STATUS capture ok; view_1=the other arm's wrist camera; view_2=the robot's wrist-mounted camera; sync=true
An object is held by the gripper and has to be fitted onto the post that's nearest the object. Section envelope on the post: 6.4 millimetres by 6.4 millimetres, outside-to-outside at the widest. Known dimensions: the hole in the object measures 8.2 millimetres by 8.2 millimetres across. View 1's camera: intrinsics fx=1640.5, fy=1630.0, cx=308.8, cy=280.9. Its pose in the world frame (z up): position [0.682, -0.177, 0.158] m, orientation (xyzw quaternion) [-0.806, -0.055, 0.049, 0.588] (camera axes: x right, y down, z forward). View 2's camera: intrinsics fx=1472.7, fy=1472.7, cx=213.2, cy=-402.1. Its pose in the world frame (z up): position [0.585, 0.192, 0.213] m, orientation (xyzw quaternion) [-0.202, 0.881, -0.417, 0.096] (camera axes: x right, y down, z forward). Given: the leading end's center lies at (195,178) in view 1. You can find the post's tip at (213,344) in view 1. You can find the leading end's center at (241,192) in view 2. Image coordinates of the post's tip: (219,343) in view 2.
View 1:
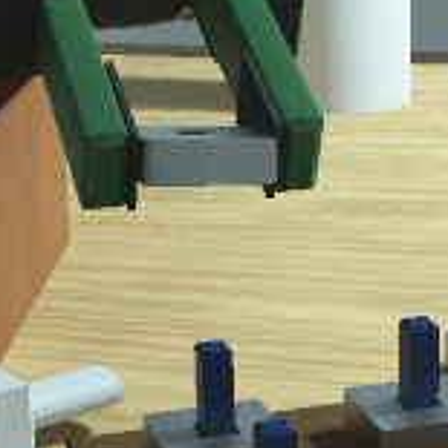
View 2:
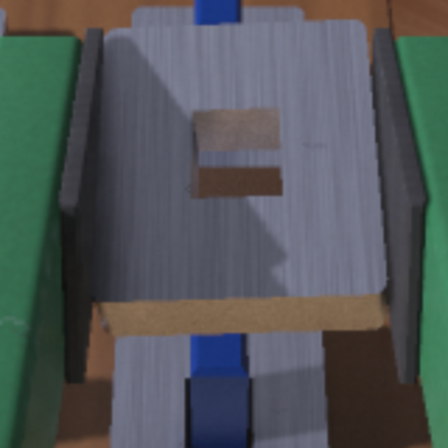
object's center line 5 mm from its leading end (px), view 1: (195,152)
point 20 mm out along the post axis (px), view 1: (209,249)
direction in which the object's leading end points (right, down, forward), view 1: [-0.02, 0.98, 0.18]
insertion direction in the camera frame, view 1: [0.02, 0.95, 0.30]
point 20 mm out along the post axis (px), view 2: (220,254)
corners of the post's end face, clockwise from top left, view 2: (198,321), (240,321), (241,366), (197,366)
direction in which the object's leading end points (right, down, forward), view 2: [0.07, 0.70, 0.71]
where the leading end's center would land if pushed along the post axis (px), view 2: (238,354)
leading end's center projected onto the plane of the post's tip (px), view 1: (201,343)

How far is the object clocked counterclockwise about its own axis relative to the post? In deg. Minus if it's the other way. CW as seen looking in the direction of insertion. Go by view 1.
0

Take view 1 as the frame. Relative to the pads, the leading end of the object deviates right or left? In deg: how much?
4° left

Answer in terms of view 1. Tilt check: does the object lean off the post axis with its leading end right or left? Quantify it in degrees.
3° left

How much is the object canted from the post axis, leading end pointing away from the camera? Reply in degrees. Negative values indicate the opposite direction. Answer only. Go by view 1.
-7

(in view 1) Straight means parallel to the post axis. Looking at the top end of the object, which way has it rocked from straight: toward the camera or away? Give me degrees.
Away from the camera, 7°

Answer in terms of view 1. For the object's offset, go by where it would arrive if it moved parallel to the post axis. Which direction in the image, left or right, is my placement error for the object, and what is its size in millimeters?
Left, 2.2 mm

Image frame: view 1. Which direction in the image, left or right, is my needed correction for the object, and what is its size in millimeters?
Right, 2.2 mm

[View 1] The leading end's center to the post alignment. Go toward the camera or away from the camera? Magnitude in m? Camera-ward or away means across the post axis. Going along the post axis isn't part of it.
0.0007 m toward
